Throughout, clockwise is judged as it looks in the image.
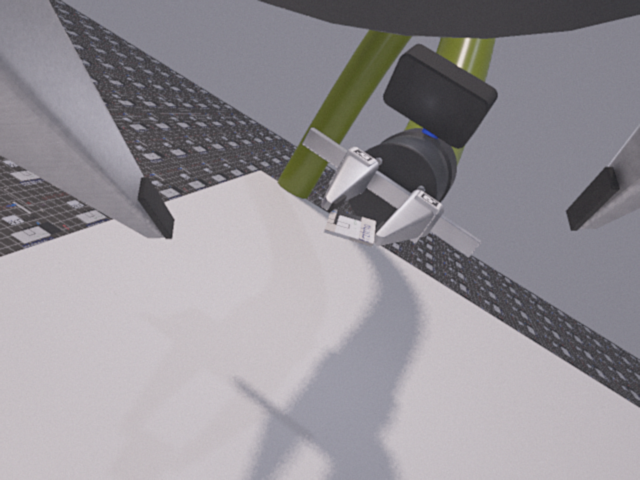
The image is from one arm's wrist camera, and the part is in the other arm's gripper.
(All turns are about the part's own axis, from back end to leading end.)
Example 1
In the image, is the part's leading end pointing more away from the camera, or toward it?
toward
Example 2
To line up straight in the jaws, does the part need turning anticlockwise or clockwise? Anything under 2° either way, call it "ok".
clockwise
